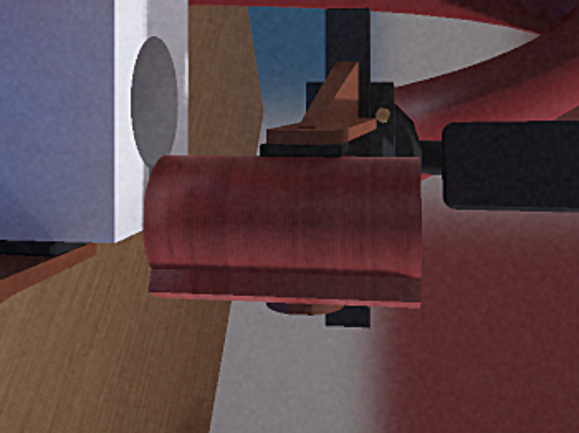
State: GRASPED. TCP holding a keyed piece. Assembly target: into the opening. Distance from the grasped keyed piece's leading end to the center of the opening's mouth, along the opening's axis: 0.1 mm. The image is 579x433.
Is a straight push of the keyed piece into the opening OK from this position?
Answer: Not yet. Roll the keyed piece 25° counterclockwise, as seen from its back end. Shift the keyed piece 19 mm up in the image and 5 mm closer to the camera. Then guide it straight in.
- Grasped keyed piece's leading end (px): (165, 214)
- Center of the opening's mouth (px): (156, 103)
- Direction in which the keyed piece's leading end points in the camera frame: [-0.99, 0.00, 0.14]
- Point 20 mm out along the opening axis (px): (276, 103)
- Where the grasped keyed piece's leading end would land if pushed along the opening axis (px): (164, 214)
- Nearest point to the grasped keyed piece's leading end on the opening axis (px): (157, 103)
